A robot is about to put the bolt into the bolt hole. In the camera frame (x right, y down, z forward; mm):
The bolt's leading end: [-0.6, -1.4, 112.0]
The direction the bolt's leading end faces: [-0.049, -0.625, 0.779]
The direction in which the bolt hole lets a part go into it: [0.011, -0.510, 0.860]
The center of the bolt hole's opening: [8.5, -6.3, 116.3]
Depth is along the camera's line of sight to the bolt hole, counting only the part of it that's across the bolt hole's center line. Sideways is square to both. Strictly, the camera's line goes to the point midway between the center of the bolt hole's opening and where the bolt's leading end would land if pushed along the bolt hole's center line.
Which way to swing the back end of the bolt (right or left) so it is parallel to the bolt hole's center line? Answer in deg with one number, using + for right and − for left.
-3

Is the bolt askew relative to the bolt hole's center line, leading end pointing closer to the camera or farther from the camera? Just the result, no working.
closer

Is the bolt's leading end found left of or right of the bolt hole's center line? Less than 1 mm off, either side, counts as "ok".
left

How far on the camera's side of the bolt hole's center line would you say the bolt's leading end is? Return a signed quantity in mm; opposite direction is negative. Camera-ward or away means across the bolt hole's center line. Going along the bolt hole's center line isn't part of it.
-1.6
